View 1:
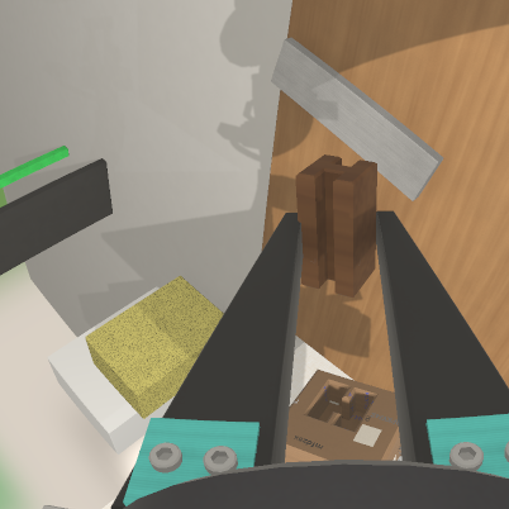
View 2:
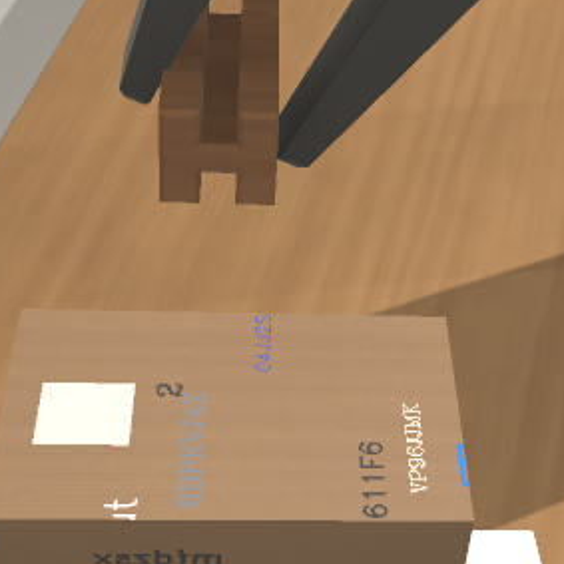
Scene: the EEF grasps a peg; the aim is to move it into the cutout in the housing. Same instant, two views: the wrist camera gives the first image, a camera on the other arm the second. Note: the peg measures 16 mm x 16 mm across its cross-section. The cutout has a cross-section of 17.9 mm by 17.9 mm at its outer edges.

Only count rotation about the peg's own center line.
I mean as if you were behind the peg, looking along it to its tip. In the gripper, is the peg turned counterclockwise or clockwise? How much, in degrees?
clockwise, 25°
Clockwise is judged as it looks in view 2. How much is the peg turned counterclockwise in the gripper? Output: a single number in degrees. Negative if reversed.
25
